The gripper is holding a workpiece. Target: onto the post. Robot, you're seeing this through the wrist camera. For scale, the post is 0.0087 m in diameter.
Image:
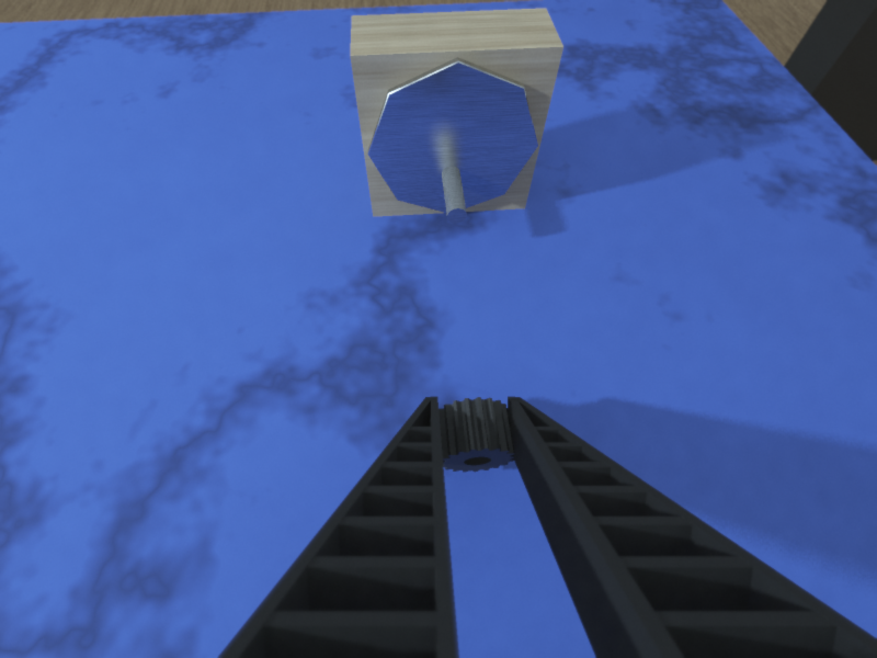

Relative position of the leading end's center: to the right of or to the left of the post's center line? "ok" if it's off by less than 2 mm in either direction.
left

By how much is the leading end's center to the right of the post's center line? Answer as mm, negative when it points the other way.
-5.0

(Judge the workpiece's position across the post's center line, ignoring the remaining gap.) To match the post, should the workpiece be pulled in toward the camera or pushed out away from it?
Pulled in

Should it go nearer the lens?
Yes

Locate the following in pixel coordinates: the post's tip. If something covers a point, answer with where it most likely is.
(457, 216)

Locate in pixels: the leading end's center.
(471, 412)

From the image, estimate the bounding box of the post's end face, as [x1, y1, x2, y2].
[447, 208, 466, 223]

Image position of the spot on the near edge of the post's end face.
(456, 208)

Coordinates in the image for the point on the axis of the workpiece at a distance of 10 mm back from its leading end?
(474, 440)

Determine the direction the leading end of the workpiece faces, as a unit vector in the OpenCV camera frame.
[-0.07, -0.84, 0.54]

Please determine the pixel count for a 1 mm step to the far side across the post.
1.7

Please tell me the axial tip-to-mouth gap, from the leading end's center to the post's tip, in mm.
88.7

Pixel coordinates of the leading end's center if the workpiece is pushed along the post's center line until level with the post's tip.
(447, 228)
